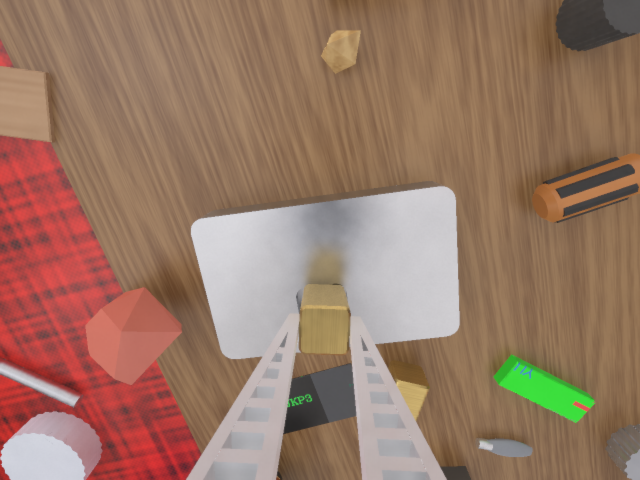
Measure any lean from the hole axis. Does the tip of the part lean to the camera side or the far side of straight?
It leans to the far side, by 10°.
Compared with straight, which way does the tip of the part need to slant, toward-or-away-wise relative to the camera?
Toward the camera
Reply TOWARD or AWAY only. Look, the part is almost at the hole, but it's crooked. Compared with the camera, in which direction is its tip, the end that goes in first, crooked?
AWAY
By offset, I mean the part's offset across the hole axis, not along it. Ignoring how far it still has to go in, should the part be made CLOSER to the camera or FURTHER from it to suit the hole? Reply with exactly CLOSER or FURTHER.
FURTHER
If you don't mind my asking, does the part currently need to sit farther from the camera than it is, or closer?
farther
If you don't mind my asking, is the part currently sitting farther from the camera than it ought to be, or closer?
closer
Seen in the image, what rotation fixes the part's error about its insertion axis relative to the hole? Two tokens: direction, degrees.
anticlockwise 10
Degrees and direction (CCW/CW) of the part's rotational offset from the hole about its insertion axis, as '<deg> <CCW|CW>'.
10 CW
